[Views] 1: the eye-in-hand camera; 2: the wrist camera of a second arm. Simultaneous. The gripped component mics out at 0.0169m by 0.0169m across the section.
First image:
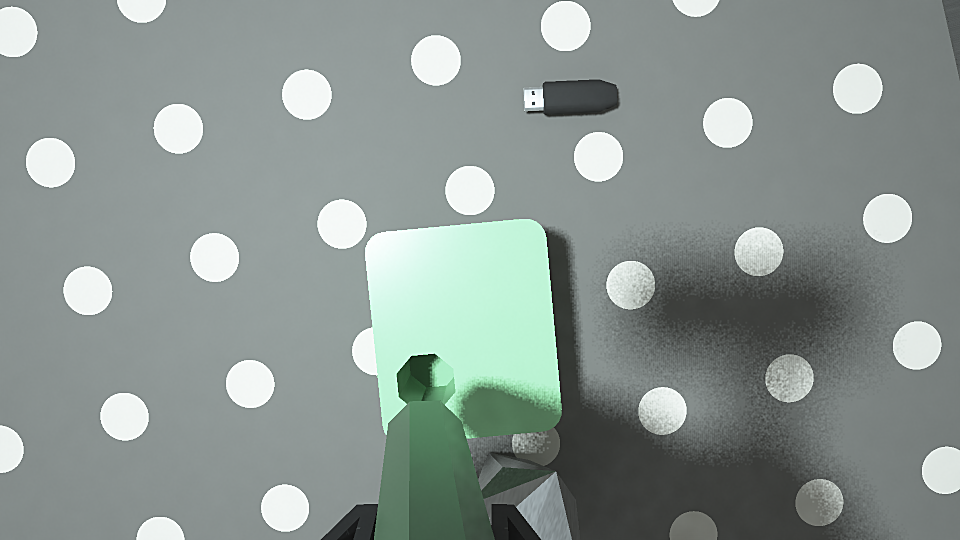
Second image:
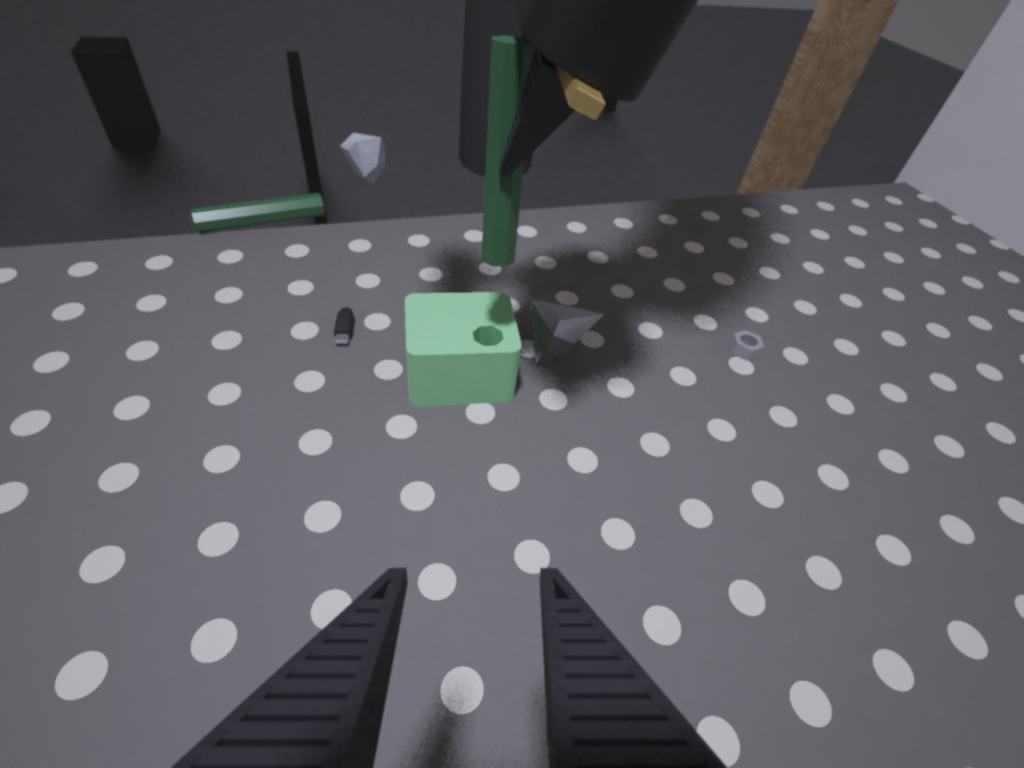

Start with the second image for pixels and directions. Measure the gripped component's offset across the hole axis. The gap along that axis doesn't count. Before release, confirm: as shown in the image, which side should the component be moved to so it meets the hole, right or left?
Left

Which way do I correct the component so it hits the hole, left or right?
left

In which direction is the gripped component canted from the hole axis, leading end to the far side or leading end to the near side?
Near side

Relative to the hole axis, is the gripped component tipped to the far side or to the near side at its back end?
Far side

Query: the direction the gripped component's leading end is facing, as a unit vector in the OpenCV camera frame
[-0.08, 0.76, 0.65]

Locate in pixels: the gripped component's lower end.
(497, 258)

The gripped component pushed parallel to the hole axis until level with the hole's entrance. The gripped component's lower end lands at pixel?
(491, 331)

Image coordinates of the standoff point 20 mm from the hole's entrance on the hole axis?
(490, 308)

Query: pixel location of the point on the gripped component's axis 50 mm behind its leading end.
(504, 159)

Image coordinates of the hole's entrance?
(488, 335)

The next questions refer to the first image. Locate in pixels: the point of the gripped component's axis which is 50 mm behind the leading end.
(431, 524)

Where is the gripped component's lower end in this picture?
(425, 437)

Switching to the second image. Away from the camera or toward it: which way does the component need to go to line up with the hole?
toward

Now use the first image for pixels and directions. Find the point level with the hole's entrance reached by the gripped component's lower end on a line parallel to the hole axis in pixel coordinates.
(439, 388)

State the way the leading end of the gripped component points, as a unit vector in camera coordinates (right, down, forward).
[-0.11, -0.04, 0.99]

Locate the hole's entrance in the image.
(425, 382)

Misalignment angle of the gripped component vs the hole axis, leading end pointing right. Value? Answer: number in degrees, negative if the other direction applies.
-6
